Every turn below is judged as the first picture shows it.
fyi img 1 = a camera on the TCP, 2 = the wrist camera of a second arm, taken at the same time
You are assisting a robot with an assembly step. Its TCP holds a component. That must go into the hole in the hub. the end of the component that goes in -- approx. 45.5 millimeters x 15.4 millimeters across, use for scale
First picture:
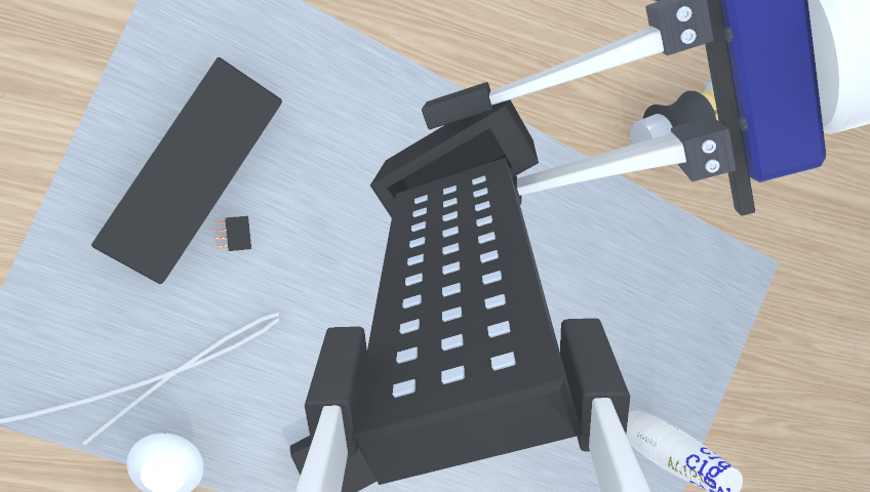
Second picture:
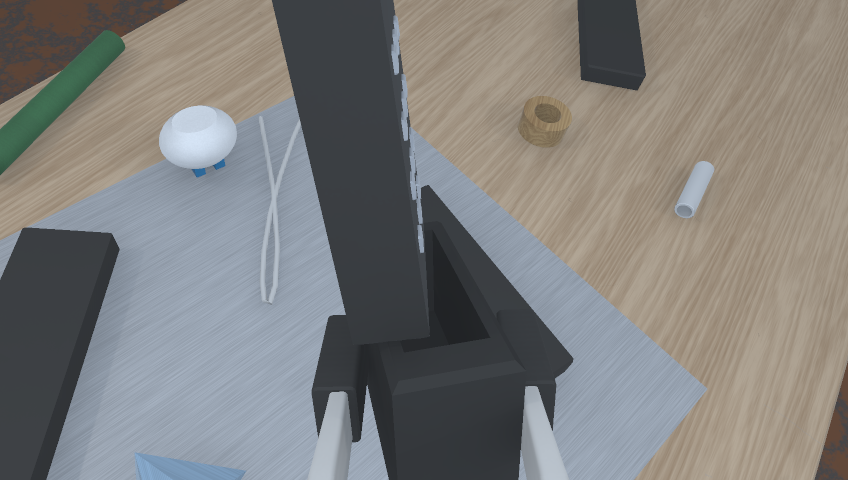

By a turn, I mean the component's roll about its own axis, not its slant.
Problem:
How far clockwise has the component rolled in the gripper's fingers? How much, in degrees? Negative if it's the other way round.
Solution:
-16.7

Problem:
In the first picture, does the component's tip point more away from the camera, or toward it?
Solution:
Away
